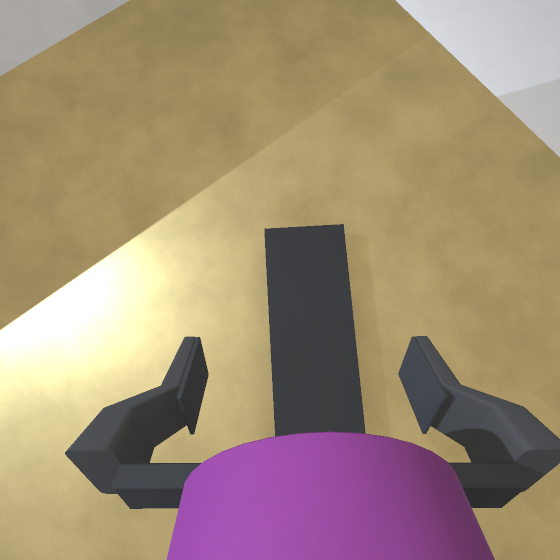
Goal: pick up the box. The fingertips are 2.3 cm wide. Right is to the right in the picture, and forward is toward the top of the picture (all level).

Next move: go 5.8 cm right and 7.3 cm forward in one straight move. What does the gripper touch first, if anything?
Nothing
